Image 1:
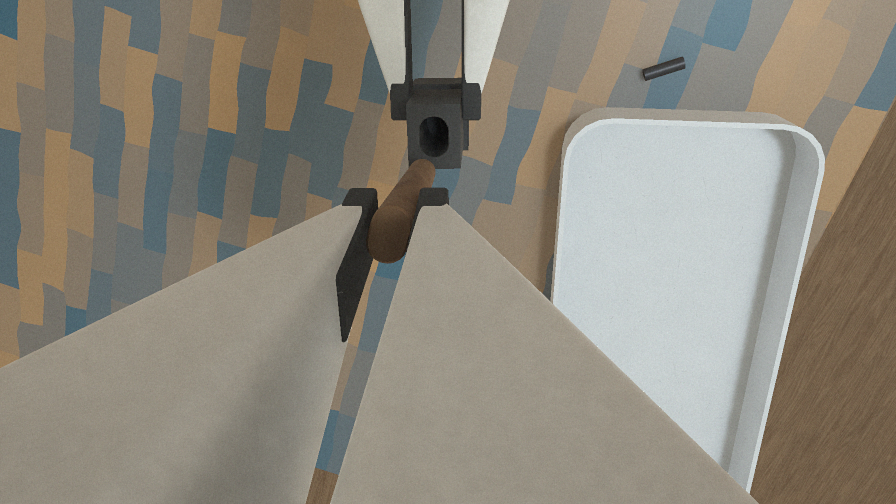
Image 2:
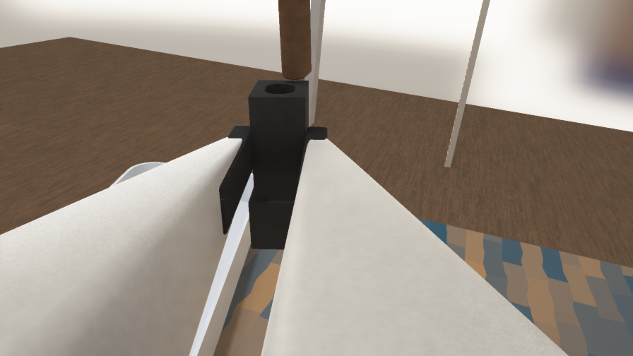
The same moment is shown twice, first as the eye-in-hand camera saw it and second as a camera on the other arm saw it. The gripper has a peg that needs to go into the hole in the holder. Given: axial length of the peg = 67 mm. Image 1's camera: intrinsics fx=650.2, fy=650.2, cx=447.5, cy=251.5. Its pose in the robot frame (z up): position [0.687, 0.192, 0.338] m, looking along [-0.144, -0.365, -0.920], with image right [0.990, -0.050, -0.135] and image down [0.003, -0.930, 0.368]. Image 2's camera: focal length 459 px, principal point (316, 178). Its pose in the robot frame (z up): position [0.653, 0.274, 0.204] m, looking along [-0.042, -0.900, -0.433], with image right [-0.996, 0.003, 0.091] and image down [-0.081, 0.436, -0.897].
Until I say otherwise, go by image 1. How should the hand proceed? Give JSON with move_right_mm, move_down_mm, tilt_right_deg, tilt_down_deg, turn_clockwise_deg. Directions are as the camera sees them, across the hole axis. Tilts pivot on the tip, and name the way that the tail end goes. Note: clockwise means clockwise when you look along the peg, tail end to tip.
{"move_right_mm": 3.4, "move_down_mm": -10.4, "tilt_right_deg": -1, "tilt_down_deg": 7, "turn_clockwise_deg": -18}
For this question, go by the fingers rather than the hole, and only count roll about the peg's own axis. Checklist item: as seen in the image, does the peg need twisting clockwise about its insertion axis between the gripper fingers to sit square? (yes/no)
No
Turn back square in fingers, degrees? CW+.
-18°
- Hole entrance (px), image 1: (433, 137)
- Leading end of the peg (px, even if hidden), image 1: (420, 177)
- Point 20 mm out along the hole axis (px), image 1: (427, 155)
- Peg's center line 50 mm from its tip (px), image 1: (400, 214)
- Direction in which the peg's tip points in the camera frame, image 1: [0.04, -0.25, 0.97]
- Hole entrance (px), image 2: (280, 88)
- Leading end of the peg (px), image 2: (296, 74)
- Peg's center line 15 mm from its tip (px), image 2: (294, 17)
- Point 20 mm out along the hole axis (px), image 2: (277, 5)
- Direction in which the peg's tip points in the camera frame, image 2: [0.01, 0.84, 0.54]
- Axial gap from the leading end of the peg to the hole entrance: 0.0013 m
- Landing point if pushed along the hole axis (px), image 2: (297, 78)
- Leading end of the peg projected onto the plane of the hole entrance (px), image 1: (421, 176)
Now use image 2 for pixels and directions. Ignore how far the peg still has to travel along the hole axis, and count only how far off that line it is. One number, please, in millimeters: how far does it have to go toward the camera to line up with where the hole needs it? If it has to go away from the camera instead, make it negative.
+9.9 mm
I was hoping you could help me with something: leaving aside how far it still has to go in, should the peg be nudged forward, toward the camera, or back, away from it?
forward
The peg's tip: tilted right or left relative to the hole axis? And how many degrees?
Right, 1 degree
